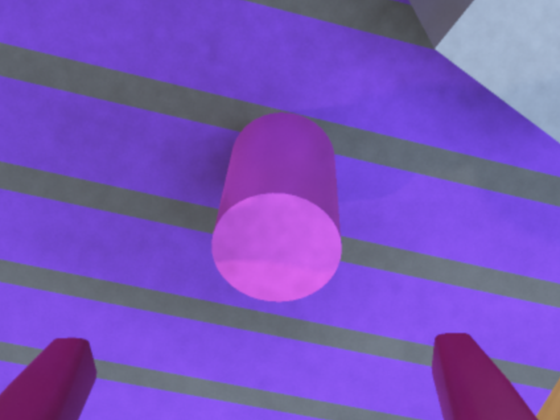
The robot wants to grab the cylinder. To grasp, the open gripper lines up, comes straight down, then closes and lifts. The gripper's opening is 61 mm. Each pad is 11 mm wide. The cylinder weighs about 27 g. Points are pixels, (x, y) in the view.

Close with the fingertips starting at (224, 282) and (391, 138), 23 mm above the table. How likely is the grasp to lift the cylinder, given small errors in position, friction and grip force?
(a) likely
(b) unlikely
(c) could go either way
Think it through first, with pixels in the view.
Way in: clear.
The fingers overlap it by 23 mm from their tips.
Width at the pads: 27 mm
Once gripped, the pads press on it about 10° from head-on.
Weight: about 27 g
Center of mass: (280, 200), 7 mm horizontally from the middle of where it's gripped
The pads can hold that.
Answer: a
